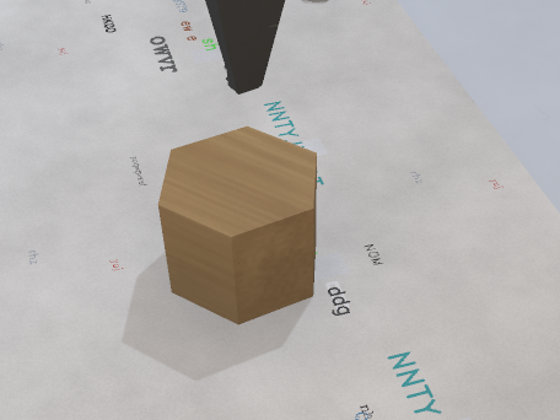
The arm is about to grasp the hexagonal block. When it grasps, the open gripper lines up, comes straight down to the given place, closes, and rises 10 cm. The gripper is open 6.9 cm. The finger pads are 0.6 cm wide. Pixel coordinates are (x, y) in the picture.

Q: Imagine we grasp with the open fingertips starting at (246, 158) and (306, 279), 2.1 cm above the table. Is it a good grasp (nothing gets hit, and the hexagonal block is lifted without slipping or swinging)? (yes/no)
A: yes
